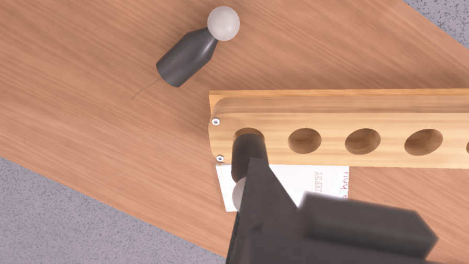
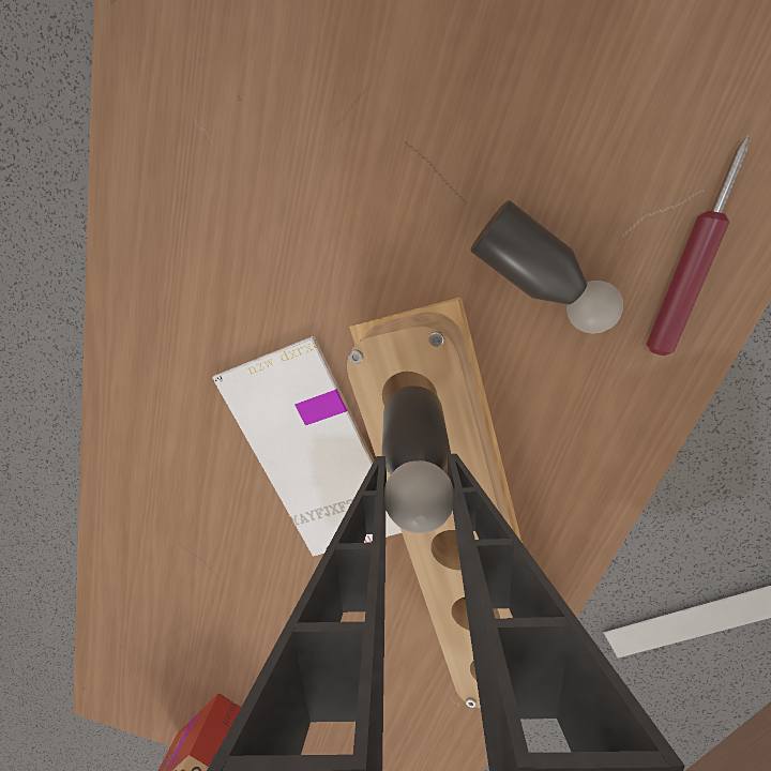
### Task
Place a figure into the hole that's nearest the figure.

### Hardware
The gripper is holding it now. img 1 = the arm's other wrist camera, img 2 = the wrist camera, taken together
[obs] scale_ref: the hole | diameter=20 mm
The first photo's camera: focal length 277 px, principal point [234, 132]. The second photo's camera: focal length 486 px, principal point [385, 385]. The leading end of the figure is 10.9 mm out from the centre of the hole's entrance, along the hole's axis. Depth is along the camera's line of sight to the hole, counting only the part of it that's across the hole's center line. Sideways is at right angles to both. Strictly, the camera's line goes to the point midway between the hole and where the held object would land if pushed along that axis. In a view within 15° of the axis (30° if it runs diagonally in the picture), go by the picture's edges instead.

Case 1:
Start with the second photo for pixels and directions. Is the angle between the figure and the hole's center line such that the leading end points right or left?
Left
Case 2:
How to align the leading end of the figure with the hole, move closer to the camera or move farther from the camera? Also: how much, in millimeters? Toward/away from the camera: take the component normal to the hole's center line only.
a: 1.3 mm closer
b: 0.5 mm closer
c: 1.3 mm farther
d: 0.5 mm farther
c
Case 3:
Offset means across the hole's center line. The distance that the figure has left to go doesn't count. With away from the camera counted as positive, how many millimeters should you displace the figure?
1.3 mm
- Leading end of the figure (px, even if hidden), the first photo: [249, 148]
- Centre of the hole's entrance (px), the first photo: [248, 140]
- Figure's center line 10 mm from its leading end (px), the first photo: [249, 156]
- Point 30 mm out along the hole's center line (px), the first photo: [245, 175]
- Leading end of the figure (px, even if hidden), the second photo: [413, 412]
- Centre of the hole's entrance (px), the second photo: [409, 397]
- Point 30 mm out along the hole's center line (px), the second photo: [389, 439]
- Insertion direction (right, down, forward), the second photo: [0.24, -0.39, 0.89]
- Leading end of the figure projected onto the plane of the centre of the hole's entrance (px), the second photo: [418, 398]
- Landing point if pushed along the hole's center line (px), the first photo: [249, 136]
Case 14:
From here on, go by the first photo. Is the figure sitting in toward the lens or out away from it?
in
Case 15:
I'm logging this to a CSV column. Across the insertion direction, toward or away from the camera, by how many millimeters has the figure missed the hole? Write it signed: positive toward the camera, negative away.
3.3
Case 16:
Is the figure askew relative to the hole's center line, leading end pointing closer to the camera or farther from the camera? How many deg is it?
Farther, 12°
